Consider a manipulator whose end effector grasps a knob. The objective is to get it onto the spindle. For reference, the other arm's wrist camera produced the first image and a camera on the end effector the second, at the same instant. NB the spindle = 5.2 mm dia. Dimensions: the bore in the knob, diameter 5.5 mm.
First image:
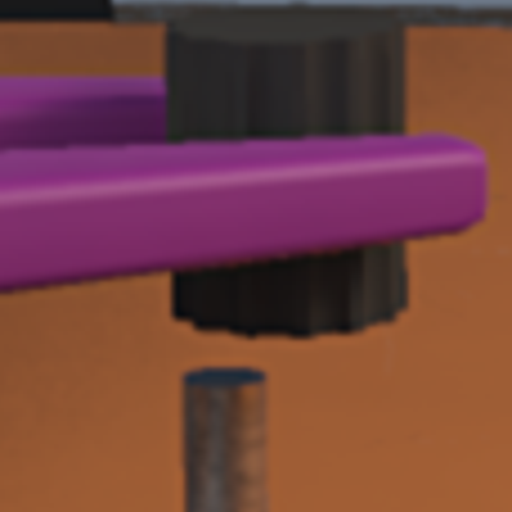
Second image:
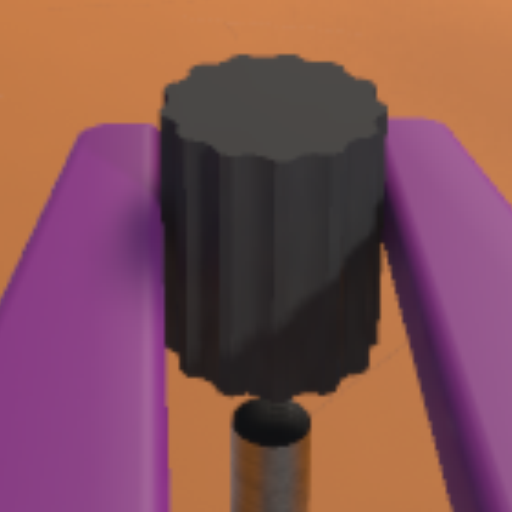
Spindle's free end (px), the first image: [223, 376]
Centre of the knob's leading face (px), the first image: [289, 310]
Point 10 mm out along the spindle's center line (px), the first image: [220, 211]
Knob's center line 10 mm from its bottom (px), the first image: [286, 144]
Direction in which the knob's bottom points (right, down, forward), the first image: [0.02, 0.95, 0.31]
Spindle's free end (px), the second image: [271, 421]
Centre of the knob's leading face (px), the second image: [269, 333]
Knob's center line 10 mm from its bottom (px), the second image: [271, 202]
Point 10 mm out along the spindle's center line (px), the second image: [272, 289]
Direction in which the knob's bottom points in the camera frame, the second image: [0.01, 0.94, 0.33]
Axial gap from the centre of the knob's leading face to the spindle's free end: 3.8 mm
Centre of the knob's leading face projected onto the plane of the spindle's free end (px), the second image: [269, 381]
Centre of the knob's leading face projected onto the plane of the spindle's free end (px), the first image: [289, 372]
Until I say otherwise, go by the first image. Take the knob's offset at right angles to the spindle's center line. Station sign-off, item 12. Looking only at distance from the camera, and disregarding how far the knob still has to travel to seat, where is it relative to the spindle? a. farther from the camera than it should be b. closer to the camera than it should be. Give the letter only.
a
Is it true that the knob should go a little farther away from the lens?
No
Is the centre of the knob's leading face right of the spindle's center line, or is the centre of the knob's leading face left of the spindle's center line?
Right
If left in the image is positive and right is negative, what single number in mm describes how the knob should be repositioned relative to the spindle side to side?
+4.0 mm
